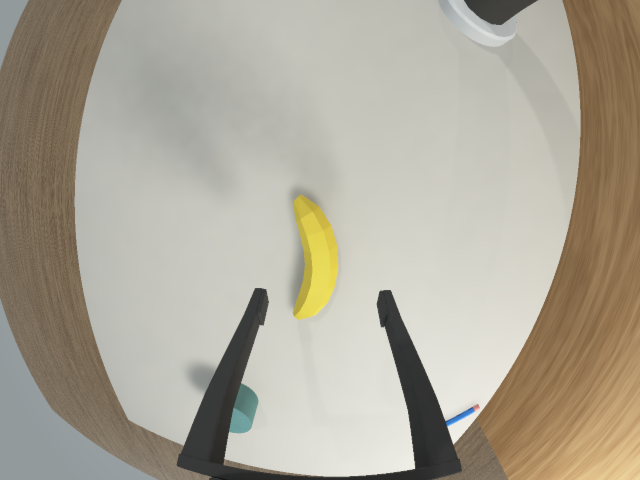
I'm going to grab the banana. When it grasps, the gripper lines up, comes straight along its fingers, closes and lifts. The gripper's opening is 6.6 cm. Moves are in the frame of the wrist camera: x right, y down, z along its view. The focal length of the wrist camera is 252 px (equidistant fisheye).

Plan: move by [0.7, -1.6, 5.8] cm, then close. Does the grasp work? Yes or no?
Yes

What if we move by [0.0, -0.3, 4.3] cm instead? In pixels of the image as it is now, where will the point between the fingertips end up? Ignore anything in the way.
[322, 280]

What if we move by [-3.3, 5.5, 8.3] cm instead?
[286, 332]

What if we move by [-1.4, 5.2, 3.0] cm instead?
[303, 353]

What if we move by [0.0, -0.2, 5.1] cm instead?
[322, 280]

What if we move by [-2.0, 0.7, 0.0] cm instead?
[289, 307]

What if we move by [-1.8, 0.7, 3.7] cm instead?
[298, 294]

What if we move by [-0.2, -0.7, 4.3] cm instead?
[319, 275]

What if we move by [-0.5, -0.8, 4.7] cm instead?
[315, 273]
